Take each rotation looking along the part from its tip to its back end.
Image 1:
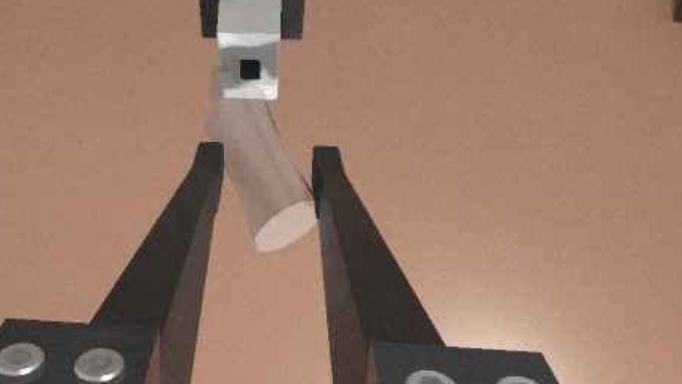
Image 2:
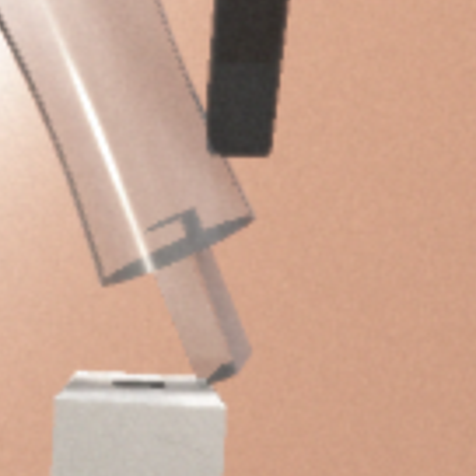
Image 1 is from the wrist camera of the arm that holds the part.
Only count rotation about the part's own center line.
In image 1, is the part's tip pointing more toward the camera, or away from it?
away
